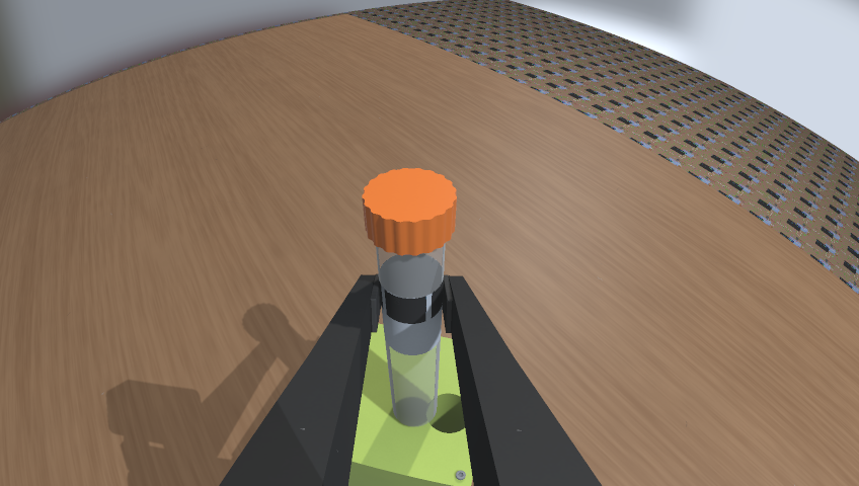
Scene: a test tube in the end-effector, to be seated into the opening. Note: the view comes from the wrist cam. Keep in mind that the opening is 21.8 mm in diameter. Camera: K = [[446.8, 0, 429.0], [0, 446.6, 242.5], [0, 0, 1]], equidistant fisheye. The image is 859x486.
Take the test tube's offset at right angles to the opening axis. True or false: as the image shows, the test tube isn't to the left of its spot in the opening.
False

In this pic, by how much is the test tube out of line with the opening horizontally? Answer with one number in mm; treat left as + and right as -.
+16.3 mm
